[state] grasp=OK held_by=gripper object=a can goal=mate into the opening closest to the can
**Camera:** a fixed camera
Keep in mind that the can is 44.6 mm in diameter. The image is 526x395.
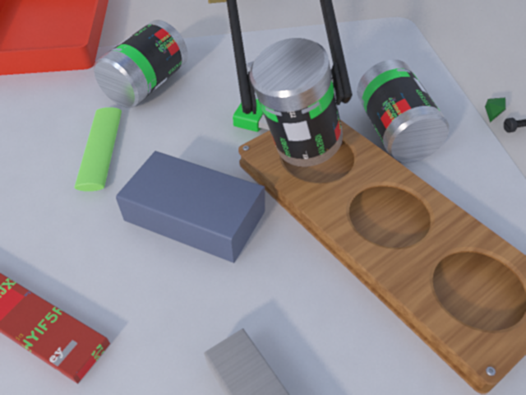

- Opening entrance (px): (318, 155)
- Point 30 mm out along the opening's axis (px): (321, 121)
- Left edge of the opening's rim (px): (282, 152)
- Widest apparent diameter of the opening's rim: 72 px
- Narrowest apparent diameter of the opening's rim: 50 px
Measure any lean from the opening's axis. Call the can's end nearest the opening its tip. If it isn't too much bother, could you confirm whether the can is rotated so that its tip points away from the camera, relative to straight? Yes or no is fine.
Yes
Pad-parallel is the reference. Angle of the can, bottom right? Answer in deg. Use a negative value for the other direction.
15
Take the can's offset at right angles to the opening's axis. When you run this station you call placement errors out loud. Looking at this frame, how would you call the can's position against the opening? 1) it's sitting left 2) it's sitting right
1
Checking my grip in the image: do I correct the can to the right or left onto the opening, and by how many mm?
Right, 6.8 mm
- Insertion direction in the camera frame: [0.02, 0.66, 0.75]
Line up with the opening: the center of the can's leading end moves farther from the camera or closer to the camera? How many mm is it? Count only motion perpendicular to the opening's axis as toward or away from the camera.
Farther, 5.8 mm
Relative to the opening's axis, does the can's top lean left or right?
Left
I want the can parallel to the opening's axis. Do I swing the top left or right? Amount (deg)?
Right, 12°
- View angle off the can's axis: 39°
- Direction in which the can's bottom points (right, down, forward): [0.25, 0.51, 0.82]
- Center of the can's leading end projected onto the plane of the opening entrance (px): (308, 160)
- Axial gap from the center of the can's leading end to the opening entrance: 18.1 mm
